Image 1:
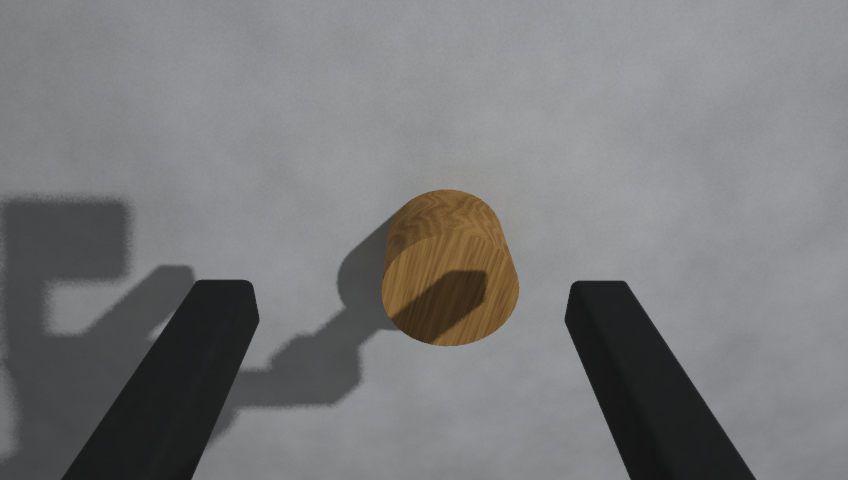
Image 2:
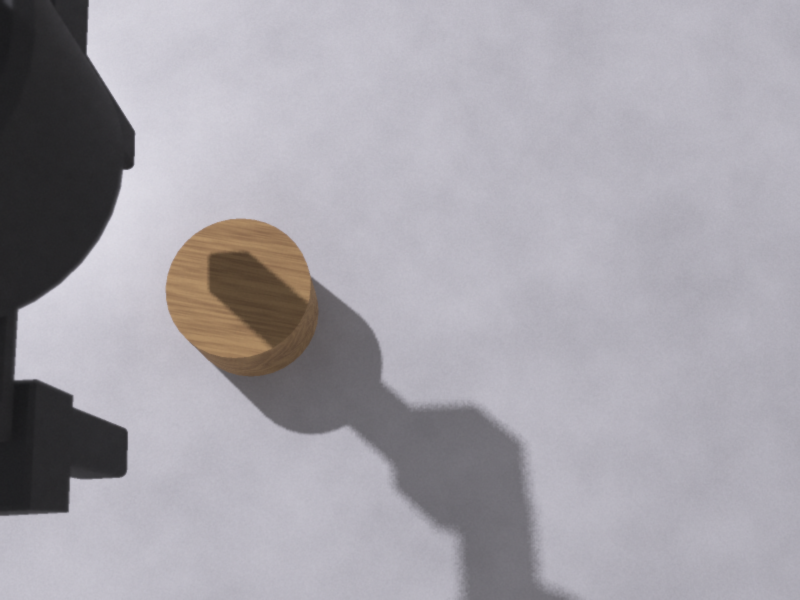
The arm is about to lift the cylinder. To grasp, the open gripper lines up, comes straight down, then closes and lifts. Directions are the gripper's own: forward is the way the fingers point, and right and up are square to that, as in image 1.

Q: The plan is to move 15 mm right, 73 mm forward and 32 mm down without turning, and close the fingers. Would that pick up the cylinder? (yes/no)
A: yes
